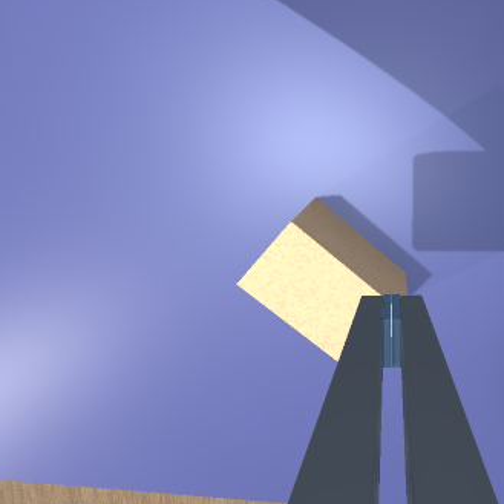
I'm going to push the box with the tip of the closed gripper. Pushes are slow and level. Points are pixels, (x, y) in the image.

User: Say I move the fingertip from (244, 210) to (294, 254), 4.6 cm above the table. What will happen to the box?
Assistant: It slides along with almost no turn.
